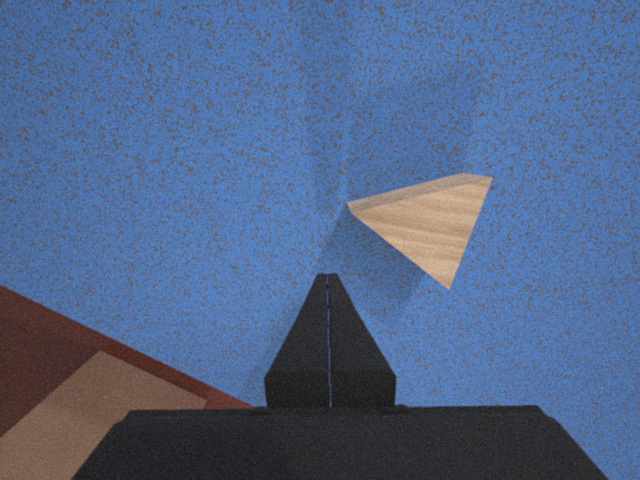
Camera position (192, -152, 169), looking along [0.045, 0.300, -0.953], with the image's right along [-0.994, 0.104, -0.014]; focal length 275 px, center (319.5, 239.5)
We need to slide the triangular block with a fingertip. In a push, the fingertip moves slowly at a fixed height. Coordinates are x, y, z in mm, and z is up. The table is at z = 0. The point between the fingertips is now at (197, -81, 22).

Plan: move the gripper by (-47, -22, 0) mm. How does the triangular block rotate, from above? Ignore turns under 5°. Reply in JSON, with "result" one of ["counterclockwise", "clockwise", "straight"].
{"result": "straight"}
